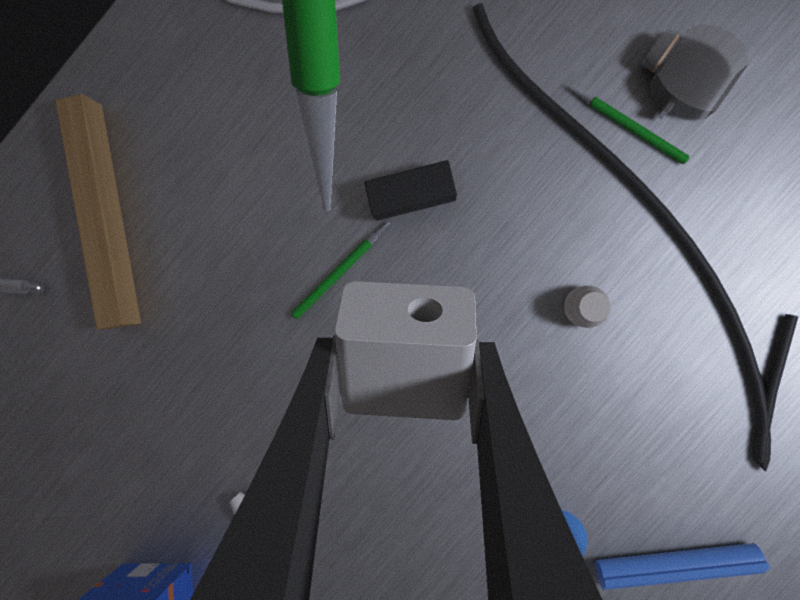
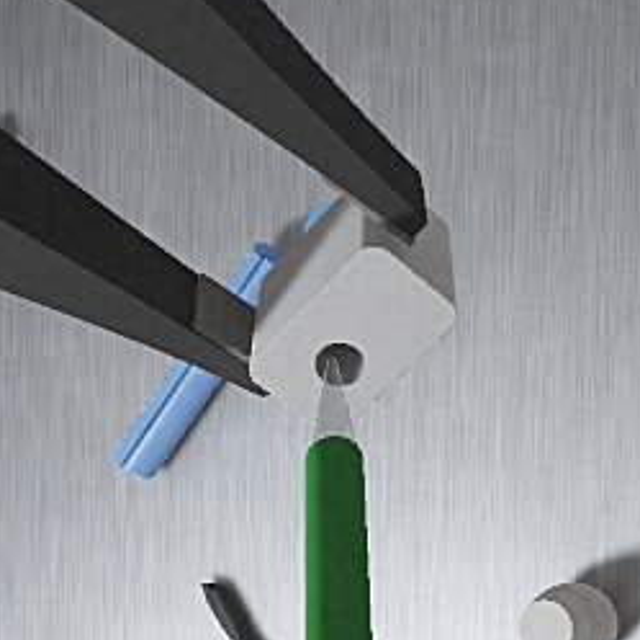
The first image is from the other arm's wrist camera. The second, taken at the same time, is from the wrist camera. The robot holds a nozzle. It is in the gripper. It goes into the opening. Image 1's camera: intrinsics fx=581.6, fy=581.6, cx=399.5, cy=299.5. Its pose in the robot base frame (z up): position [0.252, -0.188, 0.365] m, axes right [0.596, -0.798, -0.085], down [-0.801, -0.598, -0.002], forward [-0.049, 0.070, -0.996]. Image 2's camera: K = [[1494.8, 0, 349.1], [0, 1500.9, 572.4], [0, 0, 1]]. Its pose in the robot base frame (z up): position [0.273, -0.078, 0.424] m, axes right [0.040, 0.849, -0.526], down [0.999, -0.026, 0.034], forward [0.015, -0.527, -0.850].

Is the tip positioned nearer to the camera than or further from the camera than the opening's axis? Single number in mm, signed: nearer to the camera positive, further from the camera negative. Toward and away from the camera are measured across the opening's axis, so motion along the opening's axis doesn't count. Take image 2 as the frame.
20.1
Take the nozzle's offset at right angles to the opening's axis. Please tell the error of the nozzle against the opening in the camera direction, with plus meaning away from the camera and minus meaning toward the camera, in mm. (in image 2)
-20.1 mm
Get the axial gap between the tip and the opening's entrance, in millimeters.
32.0 mm
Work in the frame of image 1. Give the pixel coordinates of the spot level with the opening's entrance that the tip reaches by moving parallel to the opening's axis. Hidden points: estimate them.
(340, 357)
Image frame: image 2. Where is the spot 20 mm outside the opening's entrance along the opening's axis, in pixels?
(337, 449)
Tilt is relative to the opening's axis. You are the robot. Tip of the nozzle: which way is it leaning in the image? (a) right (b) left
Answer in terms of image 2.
b
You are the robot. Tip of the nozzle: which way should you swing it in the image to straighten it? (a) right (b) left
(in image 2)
a
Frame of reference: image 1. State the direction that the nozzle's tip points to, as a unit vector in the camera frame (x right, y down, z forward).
[-0.01, 0.76, 0.65]
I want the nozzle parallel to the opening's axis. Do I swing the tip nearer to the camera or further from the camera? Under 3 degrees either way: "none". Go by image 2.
none
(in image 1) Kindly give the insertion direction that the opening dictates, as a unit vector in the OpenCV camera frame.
[-0.01, 0.73, 0.68]
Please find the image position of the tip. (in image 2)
(331, 361)
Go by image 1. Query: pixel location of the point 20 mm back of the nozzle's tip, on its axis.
(314, 67)
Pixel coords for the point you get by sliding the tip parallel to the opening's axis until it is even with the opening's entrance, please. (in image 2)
(336, 228)
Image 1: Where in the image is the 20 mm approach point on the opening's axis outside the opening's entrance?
(429, 226)
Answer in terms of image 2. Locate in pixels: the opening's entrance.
(339, 364)
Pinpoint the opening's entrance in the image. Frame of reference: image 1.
(425, 309)
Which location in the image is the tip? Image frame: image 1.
(326, 209)
